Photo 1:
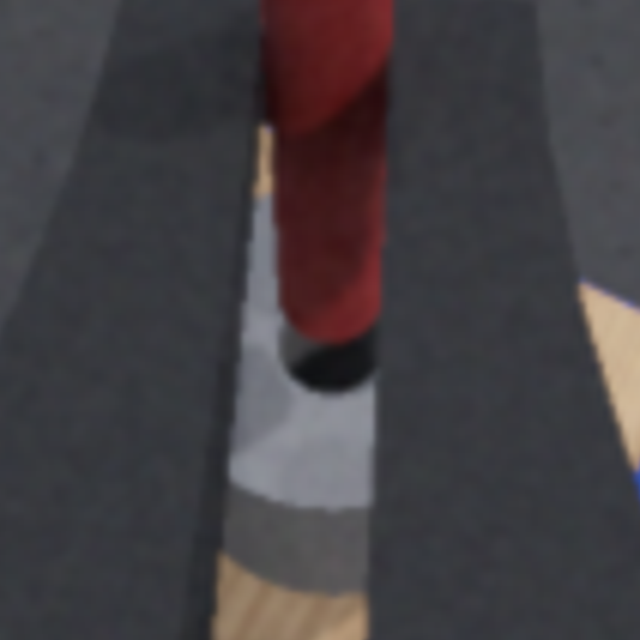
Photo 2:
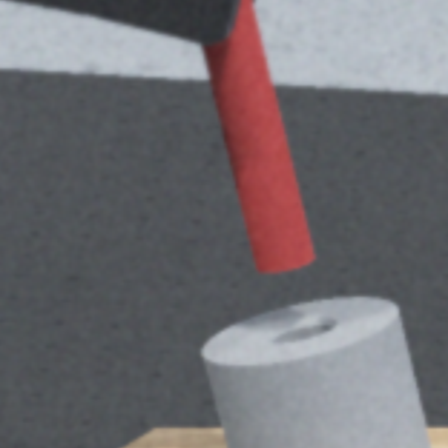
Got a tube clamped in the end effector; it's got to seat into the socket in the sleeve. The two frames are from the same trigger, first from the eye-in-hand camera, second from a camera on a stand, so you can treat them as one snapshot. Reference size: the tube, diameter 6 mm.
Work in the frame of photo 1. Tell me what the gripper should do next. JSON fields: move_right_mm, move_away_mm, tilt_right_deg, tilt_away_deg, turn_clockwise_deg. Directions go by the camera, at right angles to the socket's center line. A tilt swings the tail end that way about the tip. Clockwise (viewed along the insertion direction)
{"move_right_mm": 0.0, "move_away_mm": -0.2, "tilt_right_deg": 0, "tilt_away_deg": 0, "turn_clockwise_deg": 0}
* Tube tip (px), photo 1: (329, 292)
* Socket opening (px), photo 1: (330, 339)
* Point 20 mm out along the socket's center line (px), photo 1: (328, 209)
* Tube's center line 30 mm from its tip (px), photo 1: (327, 60)
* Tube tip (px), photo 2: (285, 263)
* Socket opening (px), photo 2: (300, 330)
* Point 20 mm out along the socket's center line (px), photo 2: (254, 145)
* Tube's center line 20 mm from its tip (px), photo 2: (239, 75)
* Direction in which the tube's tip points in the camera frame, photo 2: [0.16, 0.91, 0.39]
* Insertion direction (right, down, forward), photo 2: [0.17, 0.91, 0.38]
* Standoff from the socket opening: 7.3 mm
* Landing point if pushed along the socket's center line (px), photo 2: (302, 330)
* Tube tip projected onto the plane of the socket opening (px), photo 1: (330, 336)
